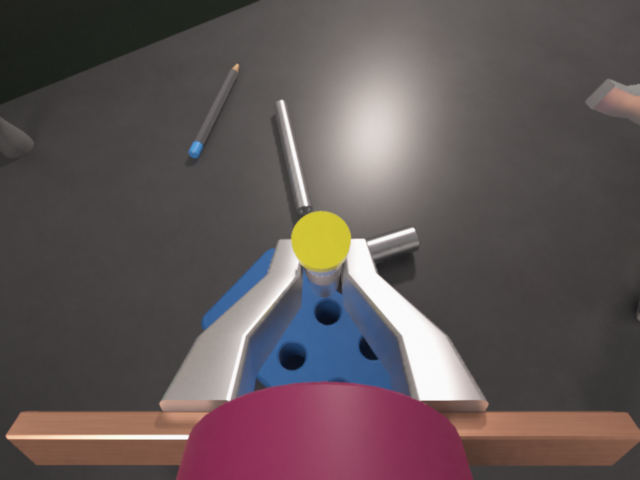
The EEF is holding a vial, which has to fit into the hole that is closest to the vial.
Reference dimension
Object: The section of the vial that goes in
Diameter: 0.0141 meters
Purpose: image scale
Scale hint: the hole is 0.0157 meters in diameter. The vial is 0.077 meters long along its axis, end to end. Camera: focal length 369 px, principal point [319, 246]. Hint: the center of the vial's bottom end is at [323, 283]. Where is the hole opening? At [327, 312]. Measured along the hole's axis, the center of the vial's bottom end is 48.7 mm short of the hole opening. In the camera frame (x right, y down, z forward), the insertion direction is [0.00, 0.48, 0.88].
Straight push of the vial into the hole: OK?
No. Tilt the vial's back end 14° farther from the camera, pivoting on its bottom. Move the vial 2.7 mm right and 1.7 mm farther from the camera. Then slide it straight in.
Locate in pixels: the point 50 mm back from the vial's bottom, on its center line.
[322, 260]
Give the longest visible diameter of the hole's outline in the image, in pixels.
26 px
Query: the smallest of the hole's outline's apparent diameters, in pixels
25 px
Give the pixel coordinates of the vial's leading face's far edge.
[324, 270]
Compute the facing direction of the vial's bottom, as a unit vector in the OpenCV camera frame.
[0.02, 0.26, 0.97]
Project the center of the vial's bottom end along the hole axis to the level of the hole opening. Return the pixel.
[323, 314]
